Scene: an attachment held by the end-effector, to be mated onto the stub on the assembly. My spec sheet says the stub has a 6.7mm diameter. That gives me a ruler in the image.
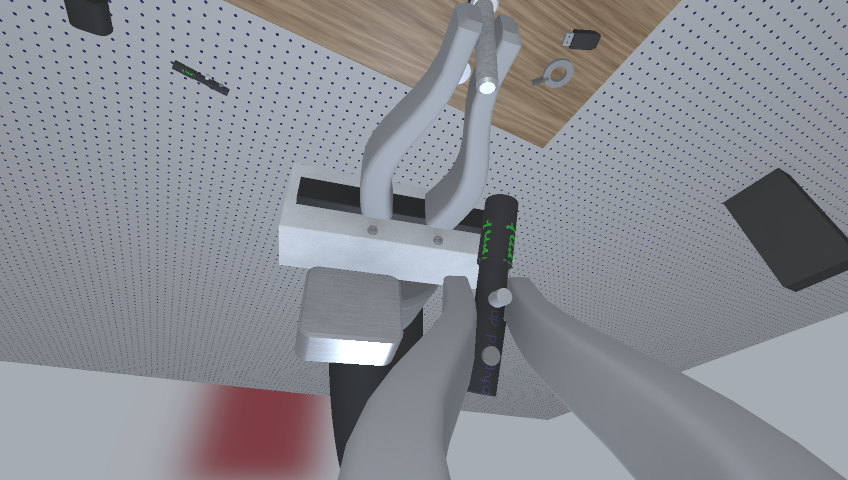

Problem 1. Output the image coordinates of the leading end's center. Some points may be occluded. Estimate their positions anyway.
(501, 202)
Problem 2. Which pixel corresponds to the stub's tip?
(487, 88)
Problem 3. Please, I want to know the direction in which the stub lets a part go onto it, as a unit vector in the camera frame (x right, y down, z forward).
[0.03, -0.91, 0.41]
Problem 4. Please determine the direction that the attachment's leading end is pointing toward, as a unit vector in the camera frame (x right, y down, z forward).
[0.18, -0.91, 0.38]
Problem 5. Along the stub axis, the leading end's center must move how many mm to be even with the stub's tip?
24 mm
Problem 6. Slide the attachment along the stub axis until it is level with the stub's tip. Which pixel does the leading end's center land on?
(498, 143)
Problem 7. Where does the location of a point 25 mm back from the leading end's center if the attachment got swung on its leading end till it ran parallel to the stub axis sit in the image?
(506, 272)
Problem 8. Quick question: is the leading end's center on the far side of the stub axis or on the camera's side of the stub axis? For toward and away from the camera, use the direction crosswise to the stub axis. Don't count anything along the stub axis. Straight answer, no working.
Far side
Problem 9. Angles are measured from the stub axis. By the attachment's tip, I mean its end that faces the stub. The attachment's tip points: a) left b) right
b
